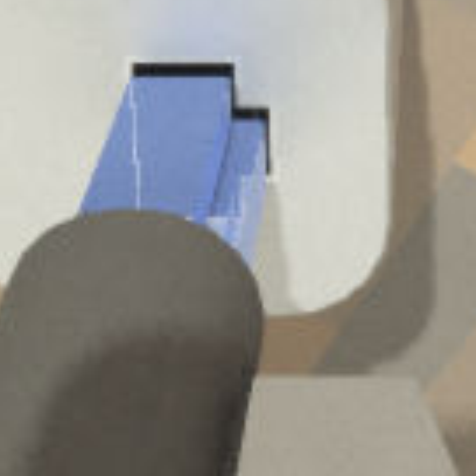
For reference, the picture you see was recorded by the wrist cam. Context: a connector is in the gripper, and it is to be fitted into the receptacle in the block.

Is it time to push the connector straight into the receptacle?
Yes. It's lined up and straight, so push it straight in.
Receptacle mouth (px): (186, 140)
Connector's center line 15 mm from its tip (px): (137, 312)
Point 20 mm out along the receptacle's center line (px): (121, 362)
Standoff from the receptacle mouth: 1 mm
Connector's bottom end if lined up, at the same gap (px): (183, 151)
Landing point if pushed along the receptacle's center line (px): (187, 140)
